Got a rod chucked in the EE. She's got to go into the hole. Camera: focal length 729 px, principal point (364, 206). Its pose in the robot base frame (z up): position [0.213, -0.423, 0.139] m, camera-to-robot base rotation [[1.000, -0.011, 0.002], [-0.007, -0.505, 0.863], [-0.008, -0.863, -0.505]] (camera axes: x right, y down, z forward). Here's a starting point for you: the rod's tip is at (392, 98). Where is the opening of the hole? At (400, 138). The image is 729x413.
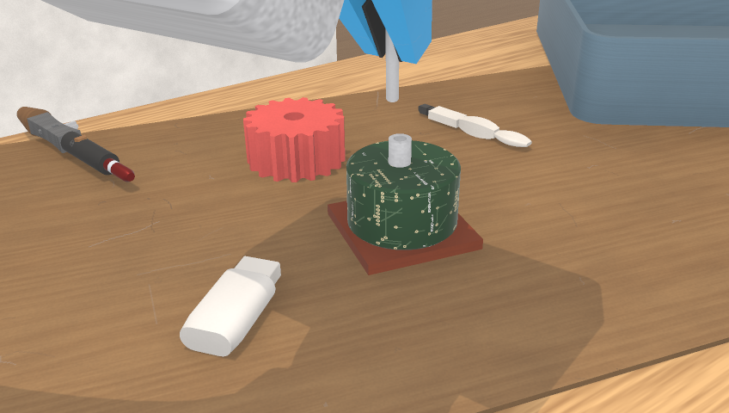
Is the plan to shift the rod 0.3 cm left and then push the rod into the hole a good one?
No. That move goes the wrong way. Tilt the rod's back end 17.3° away from the camera, pivoting on its tip. Shift the rod 0.3 cm right. Then slide it straight in.
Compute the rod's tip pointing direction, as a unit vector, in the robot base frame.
[0.02, 0.30, -0.95]
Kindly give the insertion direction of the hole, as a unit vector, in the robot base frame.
[0.00, 0.00, -1.00]
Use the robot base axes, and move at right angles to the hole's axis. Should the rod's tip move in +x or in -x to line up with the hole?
+x
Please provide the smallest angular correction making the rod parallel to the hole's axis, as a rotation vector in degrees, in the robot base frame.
[-17, 1, 0]
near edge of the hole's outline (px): (400, 141)
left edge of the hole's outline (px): (393, 138)
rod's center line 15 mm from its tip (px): (392, 59)
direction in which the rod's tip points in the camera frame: [0.03, 0.67, 0.74]
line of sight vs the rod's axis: 50.8°
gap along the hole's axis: 1.4 cm
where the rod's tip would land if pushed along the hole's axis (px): (392, 139)
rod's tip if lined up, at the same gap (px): (400, 97)
